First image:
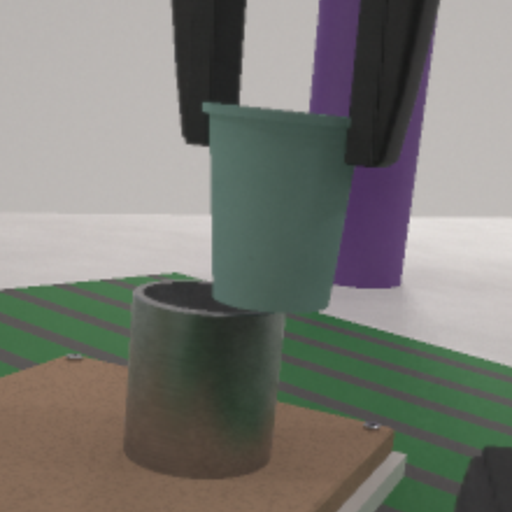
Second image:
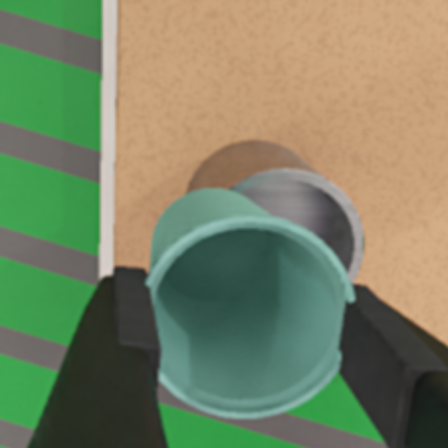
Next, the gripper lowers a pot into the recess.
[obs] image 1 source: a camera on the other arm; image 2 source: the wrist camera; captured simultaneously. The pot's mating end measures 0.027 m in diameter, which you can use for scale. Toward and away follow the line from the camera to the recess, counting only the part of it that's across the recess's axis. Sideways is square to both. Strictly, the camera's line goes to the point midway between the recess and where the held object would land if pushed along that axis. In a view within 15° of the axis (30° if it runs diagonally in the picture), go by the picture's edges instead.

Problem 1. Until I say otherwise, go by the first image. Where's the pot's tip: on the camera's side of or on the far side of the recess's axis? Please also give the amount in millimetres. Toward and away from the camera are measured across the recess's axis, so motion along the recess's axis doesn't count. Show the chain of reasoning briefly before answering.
The first image: leading end at x=271, y=299, recess at x=210, y=296
The second image: leading end at x=211, y=246, recess at x=281, y=248
Let g be the gap along the axis, d the offset away from the first image's camera, and s the offset to the right in the first image
s ≈ 14.1 mm
In the first image it looks 0.4 mm out along the axis: 0.98 g + 0.21 d - 0.01 s = 0.4
In the second image it looks -8.6 mm out along the axis: 0.35 g + 0.92 d - 0.18 s = -8.6
Solving: g = 2.1 mm, d = -7.4 mm
Final answer: Camera's side, 7.4 mm
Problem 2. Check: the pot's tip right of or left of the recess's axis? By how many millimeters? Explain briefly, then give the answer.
Leading end at x=271, y=299, recess at x=210, y=296
Gap along the axis ≈ 2.1 mm
Pushed straight in, it lands at x=270, y=308
Its miss has a component of 60.2 px right
Scale that way ≈ 4.26 px/mm
Offset = 60.2 / 4.26 = 14.1 mm
Final answer: Right, 14.1 mm
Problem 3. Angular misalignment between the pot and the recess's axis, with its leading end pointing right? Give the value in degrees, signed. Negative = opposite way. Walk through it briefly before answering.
Leading end at x=271, y=299
30 mm back along its center line: x=281, y=169
If it were straight, that would be at x=284, y=169
The difference has a component of 2.3 px left
At about 4.47 px/mm, that's 2.3 / 4.47 = 0.5 mm
Its rear end leans asin(0.5 / 30) = 1° that way, so its leading end points right
Final answer: 1
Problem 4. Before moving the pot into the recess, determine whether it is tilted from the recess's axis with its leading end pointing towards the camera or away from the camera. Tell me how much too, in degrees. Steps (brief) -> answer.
If it were straight, the pot would be seen about 78° from end-on
It's seen about 78° from end-on
Its rear end leans 78 - 78 = 0°
Final answer: 0°
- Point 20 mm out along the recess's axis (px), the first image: x=217, y=212
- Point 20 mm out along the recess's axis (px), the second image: x=302, y=278
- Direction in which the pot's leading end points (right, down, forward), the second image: [0.06, -0.22, 0.97]
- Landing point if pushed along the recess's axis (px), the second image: x=210, y=244
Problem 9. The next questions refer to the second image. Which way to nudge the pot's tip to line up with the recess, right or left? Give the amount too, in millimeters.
Right, 13.4 mm
